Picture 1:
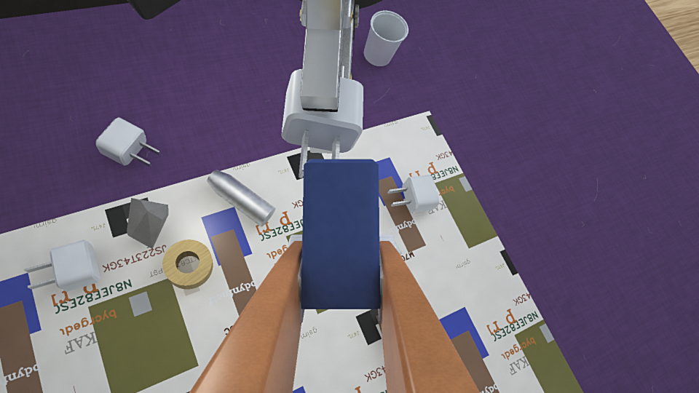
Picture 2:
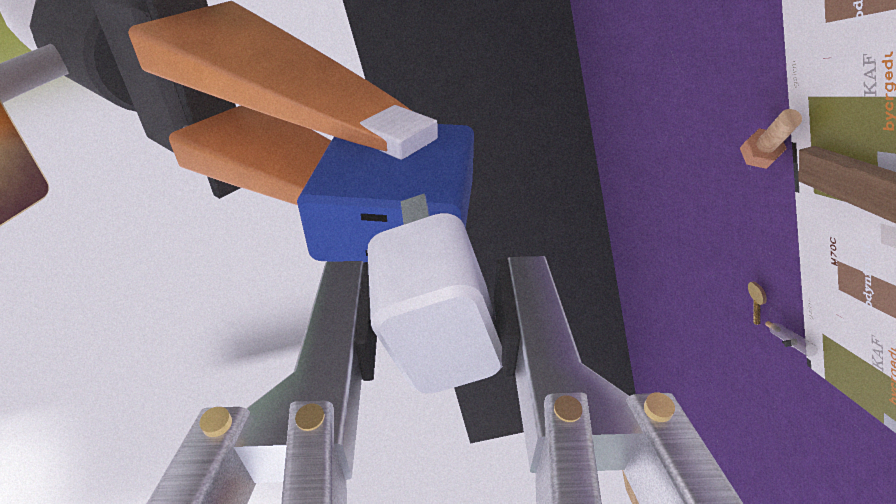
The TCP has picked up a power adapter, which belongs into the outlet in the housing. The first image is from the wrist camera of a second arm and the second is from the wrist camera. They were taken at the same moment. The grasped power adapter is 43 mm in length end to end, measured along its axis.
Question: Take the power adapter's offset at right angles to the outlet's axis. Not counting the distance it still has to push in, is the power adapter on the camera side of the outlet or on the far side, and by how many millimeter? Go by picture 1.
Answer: On the far side, 14 mm.
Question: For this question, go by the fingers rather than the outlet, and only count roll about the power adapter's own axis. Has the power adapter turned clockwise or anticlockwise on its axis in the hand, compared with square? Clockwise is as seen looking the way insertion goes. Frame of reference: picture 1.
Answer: Anticlockwise
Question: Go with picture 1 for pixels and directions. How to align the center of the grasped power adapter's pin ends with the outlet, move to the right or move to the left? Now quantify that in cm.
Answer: 0.8 cm right
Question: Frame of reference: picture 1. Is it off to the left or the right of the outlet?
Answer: left
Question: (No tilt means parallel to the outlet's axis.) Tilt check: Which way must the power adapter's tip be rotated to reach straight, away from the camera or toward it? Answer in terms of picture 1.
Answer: The tip must be rotated 15° away from the camera.
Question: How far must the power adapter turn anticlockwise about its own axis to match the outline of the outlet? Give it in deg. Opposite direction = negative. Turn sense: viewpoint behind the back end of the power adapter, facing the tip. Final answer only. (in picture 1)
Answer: -17
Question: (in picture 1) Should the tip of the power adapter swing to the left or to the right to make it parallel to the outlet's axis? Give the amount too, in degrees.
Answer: 3° right
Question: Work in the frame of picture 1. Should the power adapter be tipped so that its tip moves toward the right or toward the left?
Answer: Its tip should move toward the right.
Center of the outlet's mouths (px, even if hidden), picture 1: [340, 173]
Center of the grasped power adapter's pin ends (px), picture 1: [318, 177]
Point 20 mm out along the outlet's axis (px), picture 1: [340, 120]
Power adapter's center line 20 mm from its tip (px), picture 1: [321, 133]
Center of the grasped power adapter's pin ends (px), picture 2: [421, 217]
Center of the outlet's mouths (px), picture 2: [376, 236]
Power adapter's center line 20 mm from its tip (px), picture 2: [430, 270]
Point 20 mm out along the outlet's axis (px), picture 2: [358, 286]
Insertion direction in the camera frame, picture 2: [0.11, -0.64, 0.76]
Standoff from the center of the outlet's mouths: 0.2 cm
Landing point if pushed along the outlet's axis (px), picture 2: [422, 213]
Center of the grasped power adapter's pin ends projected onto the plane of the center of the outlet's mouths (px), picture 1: [318, 181]
